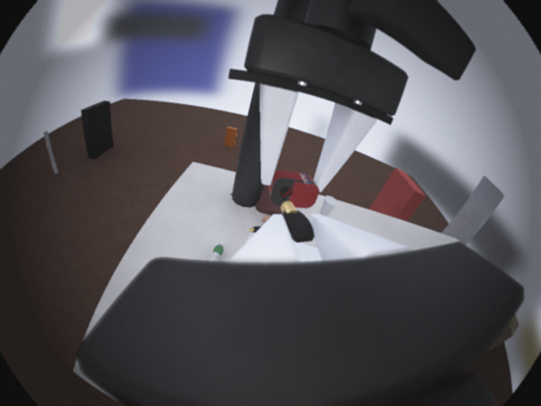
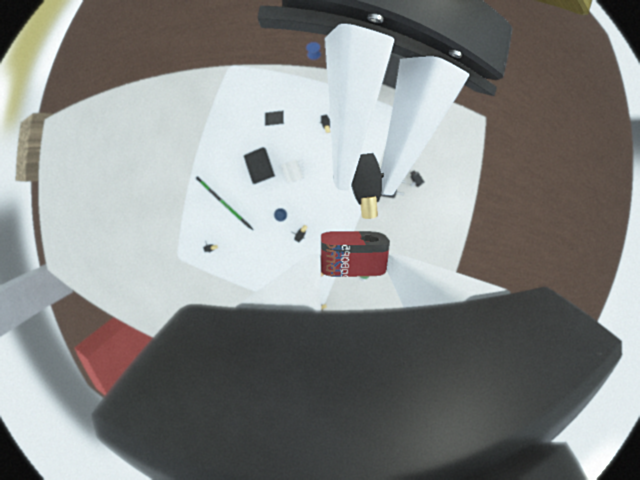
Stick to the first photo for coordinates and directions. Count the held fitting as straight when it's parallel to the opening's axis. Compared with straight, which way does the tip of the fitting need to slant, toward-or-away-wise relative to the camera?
Away from the camera

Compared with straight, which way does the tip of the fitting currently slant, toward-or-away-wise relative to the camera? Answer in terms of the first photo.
Toward the camera

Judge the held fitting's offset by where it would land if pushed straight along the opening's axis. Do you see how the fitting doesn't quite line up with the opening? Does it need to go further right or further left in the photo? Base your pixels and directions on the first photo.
It needs to go further right.

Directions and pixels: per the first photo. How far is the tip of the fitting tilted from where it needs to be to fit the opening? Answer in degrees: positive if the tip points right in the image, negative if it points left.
-8°

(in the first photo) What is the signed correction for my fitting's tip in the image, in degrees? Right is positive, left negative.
8°

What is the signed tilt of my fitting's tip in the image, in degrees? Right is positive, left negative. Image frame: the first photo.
-8°

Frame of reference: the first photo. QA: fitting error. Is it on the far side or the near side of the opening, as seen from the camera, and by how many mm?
Far side, 4 mm

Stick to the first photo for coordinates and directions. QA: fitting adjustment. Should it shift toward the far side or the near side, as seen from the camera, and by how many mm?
Near side, 4 mm
